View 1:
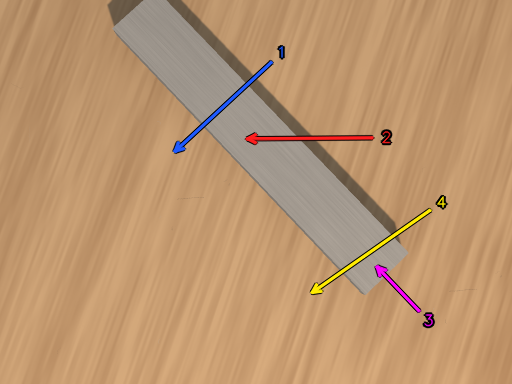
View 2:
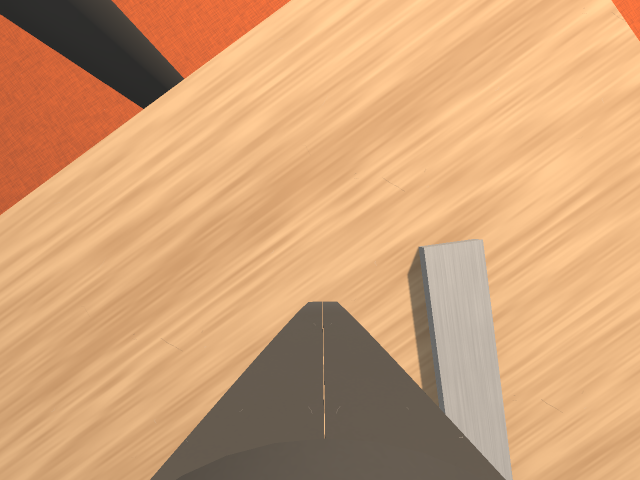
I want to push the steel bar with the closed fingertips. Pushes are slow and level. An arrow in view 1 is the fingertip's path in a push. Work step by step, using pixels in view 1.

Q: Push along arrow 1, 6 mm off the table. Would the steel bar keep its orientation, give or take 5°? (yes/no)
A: Center of mass: [258, 140]
Path: [271, 62] to [175, 151]
Looking along the push, its line passes 33 mm right of the center of mass.
Pushing on the right turns it counterclockwise.
Answer: no
